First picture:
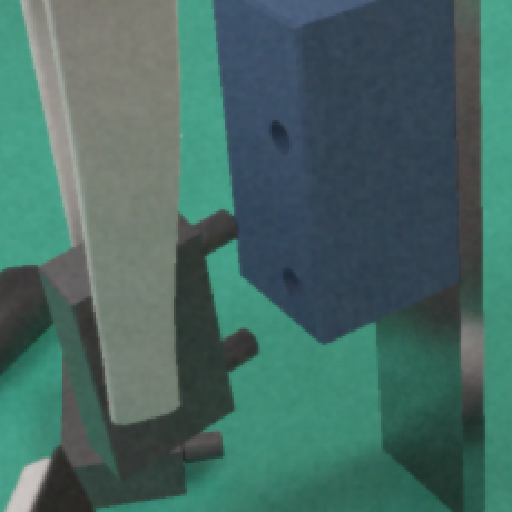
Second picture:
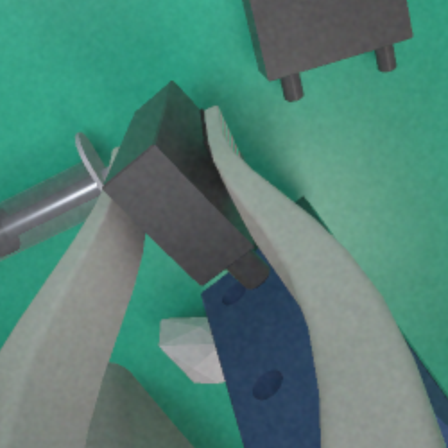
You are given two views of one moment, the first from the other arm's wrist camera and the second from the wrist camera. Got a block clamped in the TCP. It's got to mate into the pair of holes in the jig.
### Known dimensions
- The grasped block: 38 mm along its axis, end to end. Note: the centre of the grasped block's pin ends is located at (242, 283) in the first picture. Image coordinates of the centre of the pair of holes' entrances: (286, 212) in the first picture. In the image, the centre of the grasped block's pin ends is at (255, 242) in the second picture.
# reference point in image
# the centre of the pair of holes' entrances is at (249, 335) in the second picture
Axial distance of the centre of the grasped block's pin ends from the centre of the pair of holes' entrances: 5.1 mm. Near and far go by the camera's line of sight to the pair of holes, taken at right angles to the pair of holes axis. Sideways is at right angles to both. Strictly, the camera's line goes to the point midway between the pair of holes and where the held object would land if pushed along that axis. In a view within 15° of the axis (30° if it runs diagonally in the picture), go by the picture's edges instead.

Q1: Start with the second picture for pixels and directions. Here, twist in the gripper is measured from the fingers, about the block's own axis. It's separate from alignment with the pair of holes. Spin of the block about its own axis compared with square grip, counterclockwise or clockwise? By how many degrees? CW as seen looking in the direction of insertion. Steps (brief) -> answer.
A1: Across its leading end, its midline runs from (244, 250) to (266, 234)
Square in the fingers, that would run from (244, 251) to (266, 234)
So it's rolled about 2° clockwise
So: 2° clockwise
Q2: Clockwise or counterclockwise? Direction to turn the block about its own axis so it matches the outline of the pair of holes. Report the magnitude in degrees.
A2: 7° counterclockwise
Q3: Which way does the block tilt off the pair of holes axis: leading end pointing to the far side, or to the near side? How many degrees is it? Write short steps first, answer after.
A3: Leading end at (255, 242)
30 mm back along its center line: (166, 151)
If it were straight, that would be at (170, 153)
The difference has a component of 6.3 px to the far side
At about 1.56 px/mm, that's 6.3 / 1.56 = 4.0 mm
Its tail end leans asin(4.0 / 30) = 8° that way, so its leading end points to the near side
So: 8° to the near side
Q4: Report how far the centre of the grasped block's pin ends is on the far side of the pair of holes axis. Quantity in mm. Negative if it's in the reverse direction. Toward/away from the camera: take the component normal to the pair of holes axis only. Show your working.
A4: The second picture: leading end at (255, 242), pair of holes at (249, 335)
The first picture: leading end at (242, 283), pair of holes at (286, 212)
Let g be the gap along the axis, d the offset away from the second picture's camera, and s the offset to the right in the second picture
s ≈ 15.4 mm
In the second picture it looks 13.5 mm out along the axis: 0.82 g + 0.58 d - 0.04 s = 13.5
In the first picture it looks 9.8 mm across the axis (down is positive): 0.92 d - 0.39 s = 9.8
Solving: g = 5.1 mm, d = 17.2 mm
So: 17.2
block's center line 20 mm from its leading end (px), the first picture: (159, 332)
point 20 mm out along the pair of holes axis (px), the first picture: (196, 249)
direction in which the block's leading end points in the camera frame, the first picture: [0.79, -0.42, 0.45]
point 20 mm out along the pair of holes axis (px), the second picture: (187, 278)
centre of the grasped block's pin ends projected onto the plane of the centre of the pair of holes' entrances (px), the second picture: (268, 256)
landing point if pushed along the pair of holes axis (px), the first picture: (263, 273)
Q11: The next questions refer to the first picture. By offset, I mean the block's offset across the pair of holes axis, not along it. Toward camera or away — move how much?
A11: 21.1 mm toward the camera.
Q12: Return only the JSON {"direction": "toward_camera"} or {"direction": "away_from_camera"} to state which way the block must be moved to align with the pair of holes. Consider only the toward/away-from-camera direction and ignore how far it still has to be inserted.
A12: {"direction": "toward_camera"}
